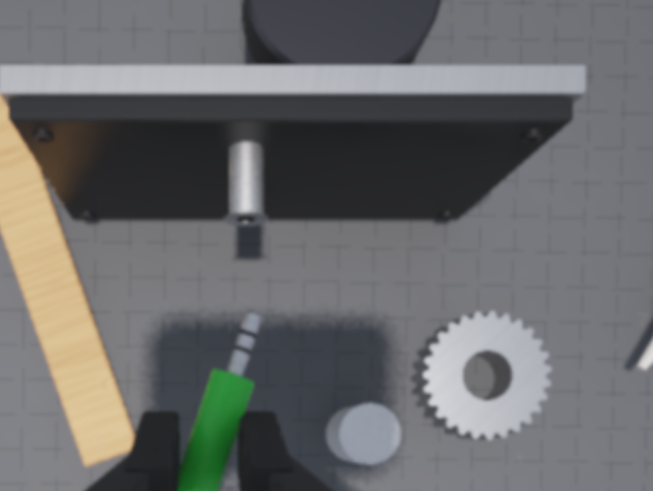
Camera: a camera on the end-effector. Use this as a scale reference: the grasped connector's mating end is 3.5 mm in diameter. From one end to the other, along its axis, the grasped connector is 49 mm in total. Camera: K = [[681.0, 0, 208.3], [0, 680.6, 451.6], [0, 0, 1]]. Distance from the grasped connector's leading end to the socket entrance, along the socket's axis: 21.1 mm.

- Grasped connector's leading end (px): (255, 313)
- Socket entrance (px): (245, 219)
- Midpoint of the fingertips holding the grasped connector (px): (208, 444)
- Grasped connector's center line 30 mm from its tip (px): (209, 448)
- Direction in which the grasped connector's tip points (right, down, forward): [0.32, -0.95, -0.03]
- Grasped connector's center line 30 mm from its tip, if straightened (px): (254, 455)
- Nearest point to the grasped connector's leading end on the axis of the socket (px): (245, 317)
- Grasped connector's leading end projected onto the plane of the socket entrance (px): (255, 211)
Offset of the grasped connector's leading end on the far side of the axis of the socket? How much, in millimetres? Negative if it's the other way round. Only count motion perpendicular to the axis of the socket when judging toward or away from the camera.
-5
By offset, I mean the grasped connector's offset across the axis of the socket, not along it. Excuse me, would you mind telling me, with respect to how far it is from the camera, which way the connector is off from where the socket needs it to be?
Too near the camera
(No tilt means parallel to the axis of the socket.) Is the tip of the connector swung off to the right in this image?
Yes.
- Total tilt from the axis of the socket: 19°
